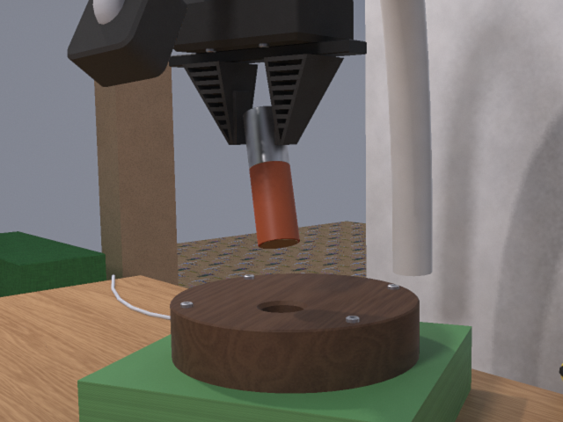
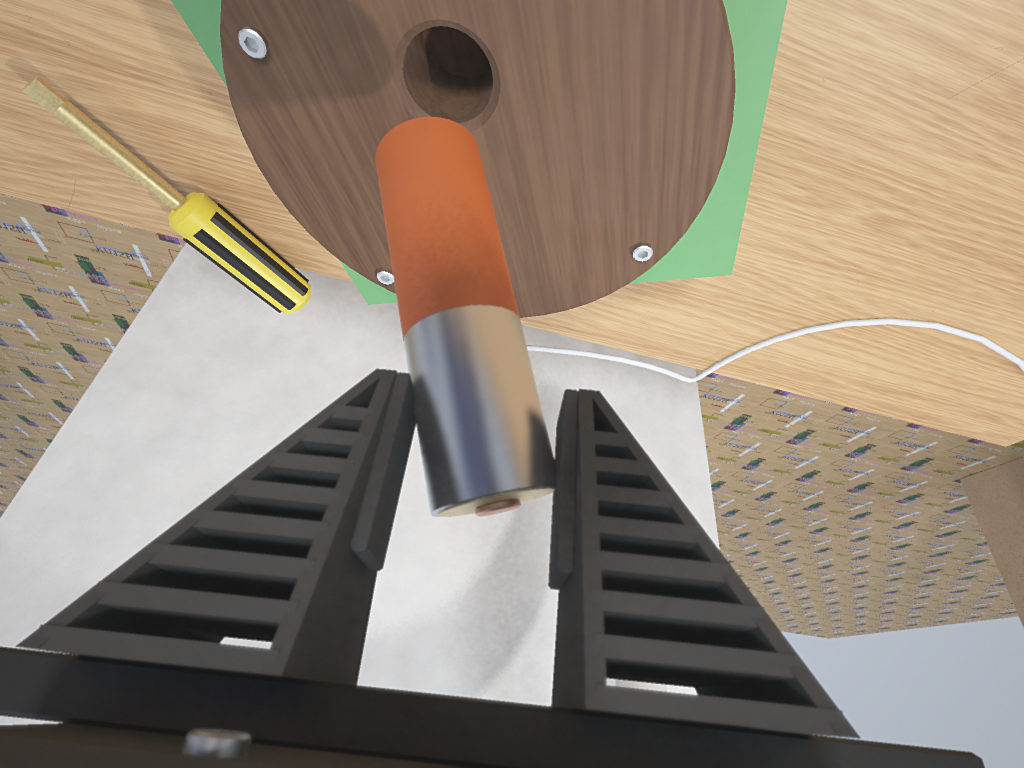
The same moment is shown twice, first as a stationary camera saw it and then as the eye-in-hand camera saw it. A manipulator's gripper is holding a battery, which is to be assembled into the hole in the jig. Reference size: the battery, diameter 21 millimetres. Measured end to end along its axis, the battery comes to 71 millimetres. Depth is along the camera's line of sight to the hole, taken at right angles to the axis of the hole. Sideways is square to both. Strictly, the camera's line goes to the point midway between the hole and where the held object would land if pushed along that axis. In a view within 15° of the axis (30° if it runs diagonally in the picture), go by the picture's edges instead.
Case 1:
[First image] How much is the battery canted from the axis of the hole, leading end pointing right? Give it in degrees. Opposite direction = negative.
6

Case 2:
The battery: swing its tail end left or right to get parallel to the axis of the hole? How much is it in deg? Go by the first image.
right, 6 deg

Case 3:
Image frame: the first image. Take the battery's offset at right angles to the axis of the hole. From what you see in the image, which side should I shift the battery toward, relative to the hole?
The right

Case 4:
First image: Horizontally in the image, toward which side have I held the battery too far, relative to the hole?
The left.

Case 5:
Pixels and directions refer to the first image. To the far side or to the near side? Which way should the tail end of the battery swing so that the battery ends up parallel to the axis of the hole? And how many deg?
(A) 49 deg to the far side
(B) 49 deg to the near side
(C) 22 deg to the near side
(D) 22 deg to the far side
C

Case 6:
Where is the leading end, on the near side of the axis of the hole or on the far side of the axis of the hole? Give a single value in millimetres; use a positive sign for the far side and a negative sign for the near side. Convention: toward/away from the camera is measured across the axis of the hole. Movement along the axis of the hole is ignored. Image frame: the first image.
0.9
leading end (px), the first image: [279, 244]
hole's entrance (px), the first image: [282, 306]
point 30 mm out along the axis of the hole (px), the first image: [281, 247]
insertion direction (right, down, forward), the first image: [0.02, 0.99, 0.11]
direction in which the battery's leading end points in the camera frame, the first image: [0.12, 0.96, -0.26]
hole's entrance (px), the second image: [446, 82]
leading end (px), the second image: [428, 159]
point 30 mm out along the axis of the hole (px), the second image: [422, 155]
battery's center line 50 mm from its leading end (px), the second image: [473, 386]
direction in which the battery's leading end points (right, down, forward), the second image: [-0.21, -0.92, 0.32]
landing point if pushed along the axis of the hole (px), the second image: [452, 82]
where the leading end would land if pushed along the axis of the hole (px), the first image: [280, 306]

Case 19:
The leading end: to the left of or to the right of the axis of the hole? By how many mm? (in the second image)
right, 1.4 mm
